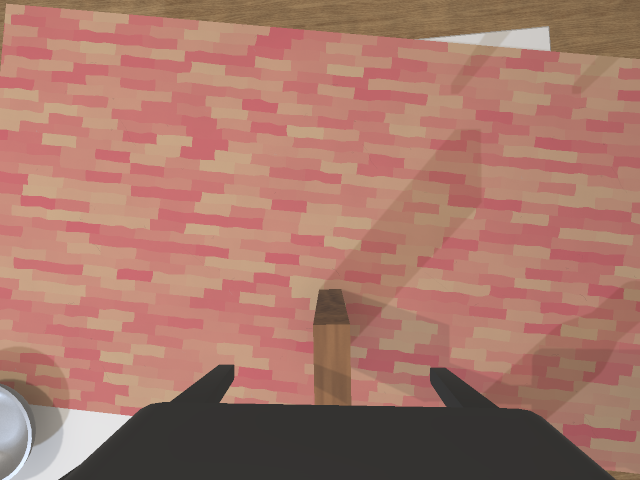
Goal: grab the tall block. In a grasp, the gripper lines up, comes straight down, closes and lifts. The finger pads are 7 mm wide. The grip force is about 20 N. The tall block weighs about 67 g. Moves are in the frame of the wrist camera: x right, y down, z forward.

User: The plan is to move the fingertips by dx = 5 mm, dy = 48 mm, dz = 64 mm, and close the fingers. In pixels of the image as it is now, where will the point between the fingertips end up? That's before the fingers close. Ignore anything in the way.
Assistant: [336, 411]

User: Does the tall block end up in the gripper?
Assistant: No.
